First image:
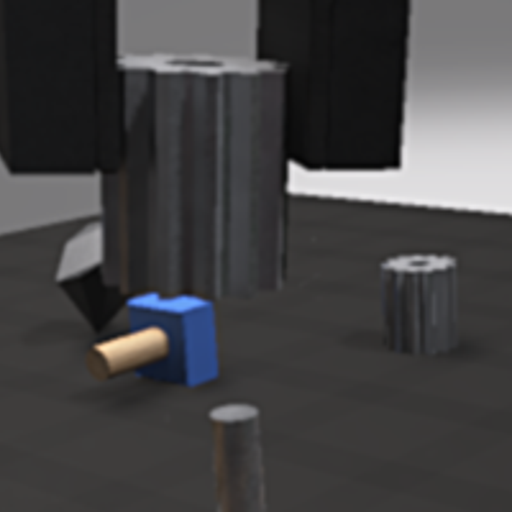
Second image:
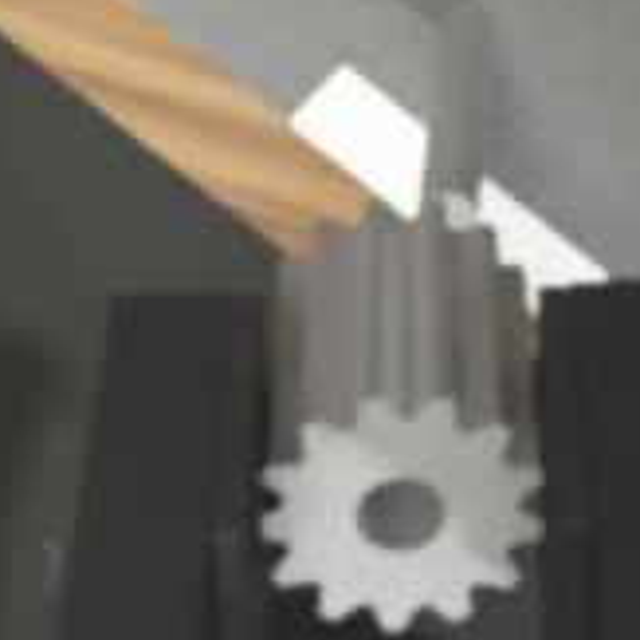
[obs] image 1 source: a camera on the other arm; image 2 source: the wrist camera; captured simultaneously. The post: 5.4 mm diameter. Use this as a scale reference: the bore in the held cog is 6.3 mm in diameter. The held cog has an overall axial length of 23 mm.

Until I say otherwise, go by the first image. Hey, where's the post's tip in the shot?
(233, 412)

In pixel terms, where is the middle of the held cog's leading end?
(193, 278)

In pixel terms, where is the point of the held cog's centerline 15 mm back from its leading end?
(194, 139)

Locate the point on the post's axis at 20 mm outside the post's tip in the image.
(220, 235)

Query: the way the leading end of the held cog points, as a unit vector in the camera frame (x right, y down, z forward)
[-0.04, 0.94, 0.35]

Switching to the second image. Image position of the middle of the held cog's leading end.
(399, 304)

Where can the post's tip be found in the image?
(447, 221)

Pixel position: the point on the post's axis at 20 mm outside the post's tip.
(432, 370)

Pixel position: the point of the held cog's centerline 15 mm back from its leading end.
(400, 437)

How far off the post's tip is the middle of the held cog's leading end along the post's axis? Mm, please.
15.2 mm

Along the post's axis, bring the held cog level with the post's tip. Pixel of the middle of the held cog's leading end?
(413, 196)

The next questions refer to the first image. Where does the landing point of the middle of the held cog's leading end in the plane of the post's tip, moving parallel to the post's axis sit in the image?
(204, 410)

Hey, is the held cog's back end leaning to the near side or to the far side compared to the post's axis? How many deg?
2° to the near side

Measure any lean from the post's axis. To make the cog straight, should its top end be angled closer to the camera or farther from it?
It should be angled farther from the camera.

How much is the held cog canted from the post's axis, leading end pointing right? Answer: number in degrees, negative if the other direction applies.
-5

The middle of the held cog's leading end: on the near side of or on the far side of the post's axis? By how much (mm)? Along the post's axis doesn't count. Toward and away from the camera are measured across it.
1.7 mm to the far side

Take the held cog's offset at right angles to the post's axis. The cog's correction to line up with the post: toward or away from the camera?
Toward
